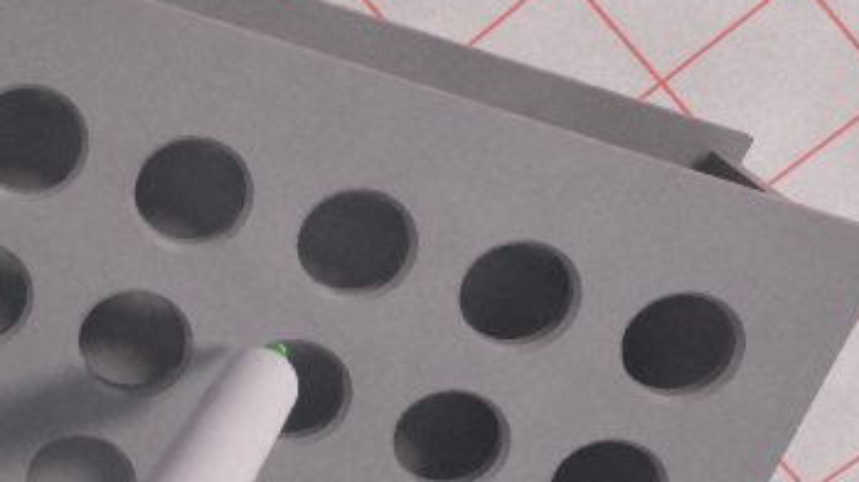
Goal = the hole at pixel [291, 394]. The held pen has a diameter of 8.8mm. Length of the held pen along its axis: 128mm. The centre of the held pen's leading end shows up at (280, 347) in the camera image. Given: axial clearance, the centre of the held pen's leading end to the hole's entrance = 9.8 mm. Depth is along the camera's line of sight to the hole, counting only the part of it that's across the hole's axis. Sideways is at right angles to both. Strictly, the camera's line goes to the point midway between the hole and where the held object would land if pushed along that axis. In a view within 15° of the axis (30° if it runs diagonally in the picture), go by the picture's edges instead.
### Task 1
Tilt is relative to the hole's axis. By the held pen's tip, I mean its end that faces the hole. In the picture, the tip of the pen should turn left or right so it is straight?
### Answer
left
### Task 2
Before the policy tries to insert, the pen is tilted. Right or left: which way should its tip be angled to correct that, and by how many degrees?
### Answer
Left, 15 degrees
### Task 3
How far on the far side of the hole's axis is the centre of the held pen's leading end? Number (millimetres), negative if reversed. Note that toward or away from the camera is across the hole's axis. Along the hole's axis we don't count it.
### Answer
-11
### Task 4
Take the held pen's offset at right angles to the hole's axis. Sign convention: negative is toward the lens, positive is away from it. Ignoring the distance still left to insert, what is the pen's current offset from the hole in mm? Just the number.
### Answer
-11
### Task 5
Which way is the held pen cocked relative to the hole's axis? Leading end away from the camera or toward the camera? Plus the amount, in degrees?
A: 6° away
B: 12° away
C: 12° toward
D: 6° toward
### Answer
B
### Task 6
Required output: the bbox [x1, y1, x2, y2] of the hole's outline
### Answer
[236, 345, 345, 442]
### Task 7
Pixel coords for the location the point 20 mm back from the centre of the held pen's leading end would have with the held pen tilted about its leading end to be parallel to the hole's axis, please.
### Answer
(308, 423)
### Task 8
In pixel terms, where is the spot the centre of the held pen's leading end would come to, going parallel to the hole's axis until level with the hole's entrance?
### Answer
(269, 315)
